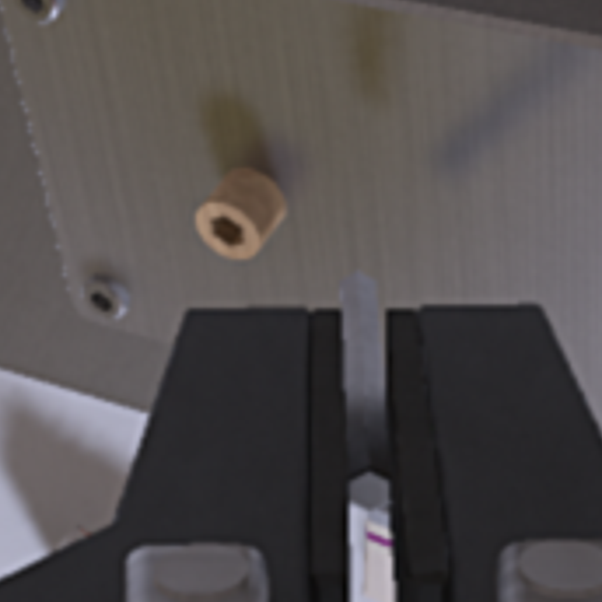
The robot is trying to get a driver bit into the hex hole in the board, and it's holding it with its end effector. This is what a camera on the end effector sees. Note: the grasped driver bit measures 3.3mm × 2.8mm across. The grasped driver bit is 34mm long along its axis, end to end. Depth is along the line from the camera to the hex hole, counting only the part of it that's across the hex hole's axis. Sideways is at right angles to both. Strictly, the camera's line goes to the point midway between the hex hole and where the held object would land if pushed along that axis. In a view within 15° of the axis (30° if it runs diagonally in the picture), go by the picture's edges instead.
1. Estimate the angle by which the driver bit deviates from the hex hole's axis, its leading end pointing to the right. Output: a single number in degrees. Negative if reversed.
-12
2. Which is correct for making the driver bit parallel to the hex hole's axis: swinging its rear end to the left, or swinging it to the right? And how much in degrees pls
12° left
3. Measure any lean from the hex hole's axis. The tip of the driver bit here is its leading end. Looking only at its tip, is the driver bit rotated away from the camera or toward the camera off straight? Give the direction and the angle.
Away from the camera, 32°
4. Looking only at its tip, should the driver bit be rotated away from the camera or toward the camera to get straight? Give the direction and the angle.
Toward the camera, 32°
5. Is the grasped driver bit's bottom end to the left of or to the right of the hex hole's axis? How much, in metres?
0.012 m right
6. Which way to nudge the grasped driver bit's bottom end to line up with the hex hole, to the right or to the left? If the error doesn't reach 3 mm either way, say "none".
left
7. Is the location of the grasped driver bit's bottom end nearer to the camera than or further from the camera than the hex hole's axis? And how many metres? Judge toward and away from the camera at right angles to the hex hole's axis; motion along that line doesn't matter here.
0.008 m nearer
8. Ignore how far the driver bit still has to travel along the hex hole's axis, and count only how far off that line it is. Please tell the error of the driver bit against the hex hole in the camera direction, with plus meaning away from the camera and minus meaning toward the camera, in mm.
-8 mm
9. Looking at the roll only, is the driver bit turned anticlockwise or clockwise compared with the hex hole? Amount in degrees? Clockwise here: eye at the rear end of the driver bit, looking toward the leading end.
Hard to tell from this view: somewhere between 27° clockwise and 6° anticlockwise. A closer look or another angle would help.
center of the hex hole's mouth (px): (227,231)
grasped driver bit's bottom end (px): (357,289)
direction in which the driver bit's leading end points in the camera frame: [0.01, -0.35, 0.94]
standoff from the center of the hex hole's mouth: 0.003 m
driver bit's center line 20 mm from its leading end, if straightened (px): (241,460)
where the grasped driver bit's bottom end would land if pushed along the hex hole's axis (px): (375,262)
